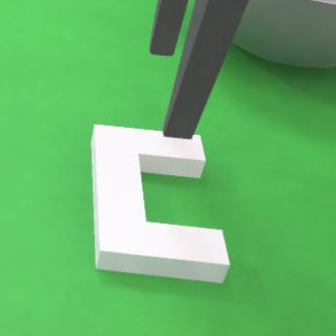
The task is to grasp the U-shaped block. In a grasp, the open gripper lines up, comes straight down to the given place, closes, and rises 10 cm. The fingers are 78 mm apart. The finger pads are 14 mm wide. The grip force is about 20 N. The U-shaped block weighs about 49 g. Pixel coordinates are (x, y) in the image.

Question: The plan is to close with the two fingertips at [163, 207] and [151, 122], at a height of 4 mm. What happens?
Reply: It's held firmly, and lifts cleanly.
